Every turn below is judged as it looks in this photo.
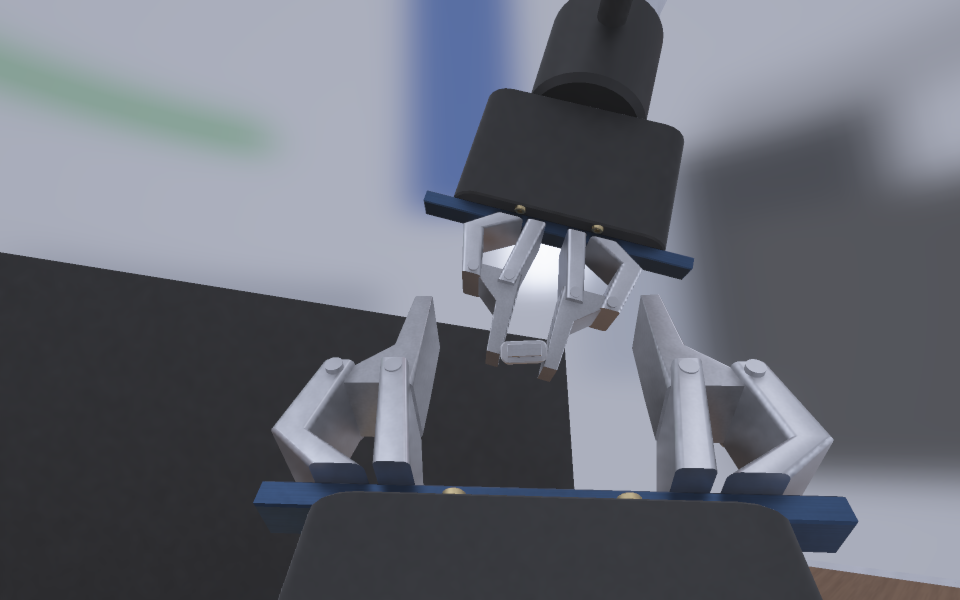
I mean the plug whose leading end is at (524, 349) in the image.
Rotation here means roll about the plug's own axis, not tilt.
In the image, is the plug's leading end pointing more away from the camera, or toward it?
Toward

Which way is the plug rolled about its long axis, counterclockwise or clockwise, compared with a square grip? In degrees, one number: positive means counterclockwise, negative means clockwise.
18
